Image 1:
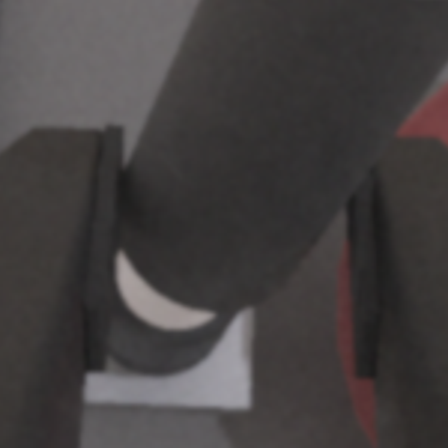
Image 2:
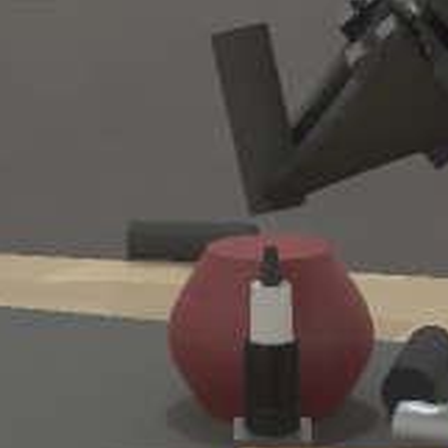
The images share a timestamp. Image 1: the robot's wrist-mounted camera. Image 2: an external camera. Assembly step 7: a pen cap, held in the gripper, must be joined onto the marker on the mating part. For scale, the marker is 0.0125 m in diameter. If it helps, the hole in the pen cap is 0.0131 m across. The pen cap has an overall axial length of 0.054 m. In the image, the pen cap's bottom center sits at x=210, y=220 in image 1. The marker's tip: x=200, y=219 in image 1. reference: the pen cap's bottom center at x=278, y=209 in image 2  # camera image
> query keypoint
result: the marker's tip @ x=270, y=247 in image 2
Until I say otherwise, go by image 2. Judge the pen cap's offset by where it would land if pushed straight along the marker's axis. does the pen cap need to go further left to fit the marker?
yes

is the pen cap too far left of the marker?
no

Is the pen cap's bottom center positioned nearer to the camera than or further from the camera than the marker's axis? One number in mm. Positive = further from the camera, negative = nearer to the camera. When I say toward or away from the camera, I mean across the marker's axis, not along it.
0

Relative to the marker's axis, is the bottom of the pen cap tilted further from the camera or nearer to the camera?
nearer
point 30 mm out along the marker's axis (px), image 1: x=236, y=141
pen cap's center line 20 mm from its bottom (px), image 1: x=269, y=119
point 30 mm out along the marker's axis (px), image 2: x=269, y=146
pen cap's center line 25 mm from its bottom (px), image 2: x=259, y=125
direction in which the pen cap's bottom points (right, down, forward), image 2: [0.22, 0.98, 0.02]
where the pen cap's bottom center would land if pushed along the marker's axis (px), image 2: x=278, y=248
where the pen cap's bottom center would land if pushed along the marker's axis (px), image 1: x=197, y=245

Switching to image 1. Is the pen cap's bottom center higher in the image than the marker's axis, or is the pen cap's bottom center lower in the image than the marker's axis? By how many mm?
2 mm lower

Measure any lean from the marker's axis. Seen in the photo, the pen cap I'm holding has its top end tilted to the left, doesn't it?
No
